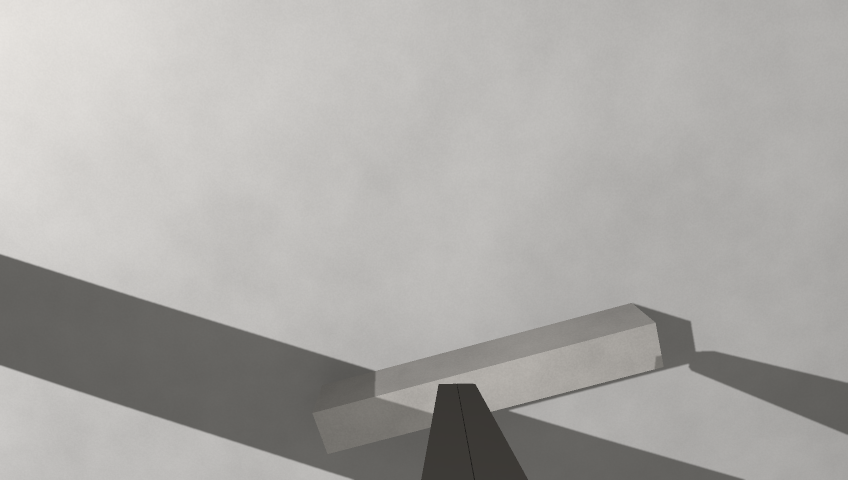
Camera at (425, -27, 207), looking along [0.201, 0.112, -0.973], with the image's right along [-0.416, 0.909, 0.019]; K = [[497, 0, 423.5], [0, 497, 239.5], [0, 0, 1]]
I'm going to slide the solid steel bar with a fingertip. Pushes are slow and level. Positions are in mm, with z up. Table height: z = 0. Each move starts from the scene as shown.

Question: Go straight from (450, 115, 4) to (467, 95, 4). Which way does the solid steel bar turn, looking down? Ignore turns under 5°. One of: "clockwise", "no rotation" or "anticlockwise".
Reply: no rotation

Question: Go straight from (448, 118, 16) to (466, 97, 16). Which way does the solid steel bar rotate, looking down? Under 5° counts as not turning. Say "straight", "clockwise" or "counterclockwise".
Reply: straight

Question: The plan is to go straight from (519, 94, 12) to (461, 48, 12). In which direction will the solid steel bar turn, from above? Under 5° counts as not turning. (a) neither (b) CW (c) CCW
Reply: c

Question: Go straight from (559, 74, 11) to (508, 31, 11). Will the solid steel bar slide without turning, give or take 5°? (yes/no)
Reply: no
